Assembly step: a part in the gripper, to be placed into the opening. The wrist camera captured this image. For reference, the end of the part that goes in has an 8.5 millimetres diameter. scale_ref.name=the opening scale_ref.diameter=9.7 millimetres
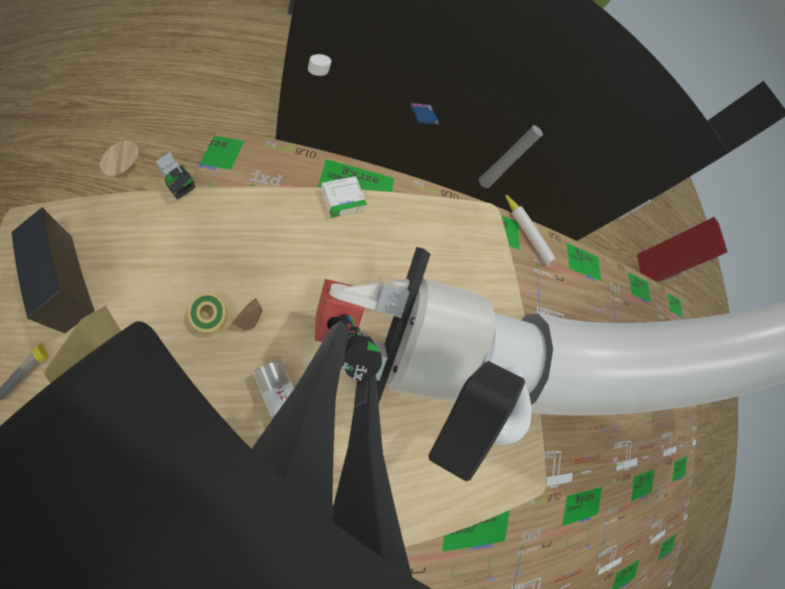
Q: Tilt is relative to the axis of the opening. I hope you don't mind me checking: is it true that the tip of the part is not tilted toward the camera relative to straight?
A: Yes
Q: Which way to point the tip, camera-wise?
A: Toward the camera.
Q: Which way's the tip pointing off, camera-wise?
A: Away from the camera.
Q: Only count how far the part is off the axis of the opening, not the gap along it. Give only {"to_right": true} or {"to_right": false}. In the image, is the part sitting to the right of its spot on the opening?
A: {"to_right": true}
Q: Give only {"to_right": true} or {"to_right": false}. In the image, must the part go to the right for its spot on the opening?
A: {"to_right": false}
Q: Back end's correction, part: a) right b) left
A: b
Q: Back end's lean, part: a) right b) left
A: a
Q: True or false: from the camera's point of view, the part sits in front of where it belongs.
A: True
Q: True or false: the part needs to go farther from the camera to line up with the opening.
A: True
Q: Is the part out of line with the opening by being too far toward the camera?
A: Yes
